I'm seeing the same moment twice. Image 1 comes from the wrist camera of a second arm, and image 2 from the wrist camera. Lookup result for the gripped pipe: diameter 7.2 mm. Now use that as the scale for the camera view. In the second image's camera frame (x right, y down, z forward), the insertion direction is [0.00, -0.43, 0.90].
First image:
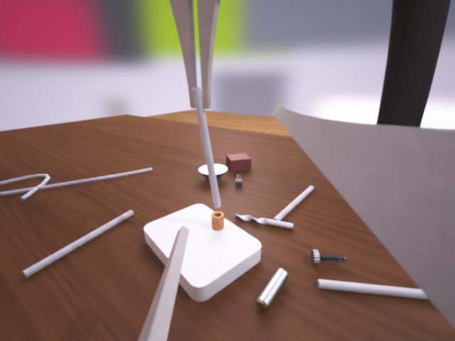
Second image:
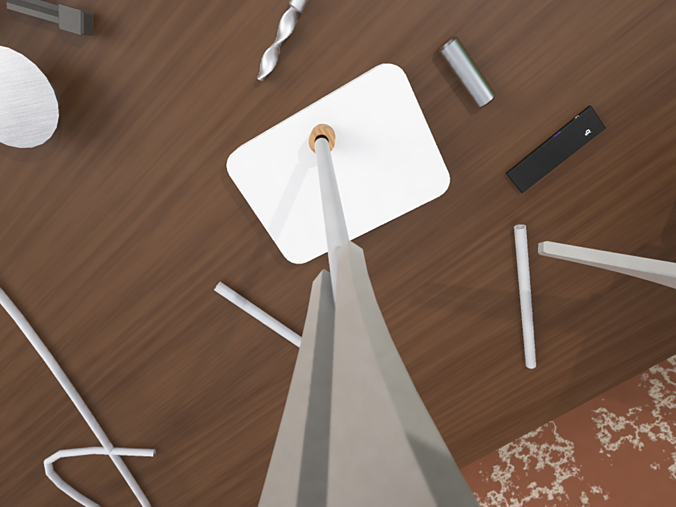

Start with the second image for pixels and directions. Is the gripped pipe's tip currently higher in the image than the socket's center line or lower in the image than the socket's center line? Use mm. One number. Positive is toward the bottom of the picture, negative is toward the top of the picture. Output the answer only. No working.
-0.5
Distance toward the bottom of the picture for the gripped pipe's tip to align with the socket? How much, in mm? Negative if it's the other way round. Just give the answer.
0.5
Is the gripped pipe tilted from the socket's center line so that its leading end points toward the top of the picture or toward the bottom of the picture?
Up
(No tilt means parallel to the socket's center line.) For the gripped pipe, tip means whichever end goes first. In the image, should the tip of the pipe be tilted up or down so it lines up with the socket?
down
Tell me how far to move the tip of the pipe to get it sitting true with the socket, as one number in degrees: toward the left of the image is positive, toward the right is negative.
-5.5°
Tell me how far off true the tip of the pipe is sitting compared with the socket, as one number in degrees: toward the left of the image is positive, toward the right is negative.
5.5°
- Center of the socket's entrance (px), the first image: x=217, y=214
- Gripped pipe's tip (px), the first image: x=217, y=205
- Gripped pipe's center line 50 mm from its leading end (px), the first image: x=210, y=164
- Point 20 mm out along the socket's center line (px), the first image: x=217, y=198
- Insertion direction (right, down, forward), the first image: [0.01, 0.93, 0.37]
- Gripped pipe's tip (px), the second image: x=321, y=145
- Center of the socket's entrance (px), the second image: x=321, y=141
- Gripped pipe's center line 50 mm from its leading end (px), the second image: x=328, y=187
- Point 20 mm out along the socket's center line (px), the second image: x=320, y=149
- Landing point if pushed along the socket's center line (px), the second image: x=322, y=140
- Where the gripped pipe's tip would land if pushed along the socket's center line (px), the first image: x=218, y=214
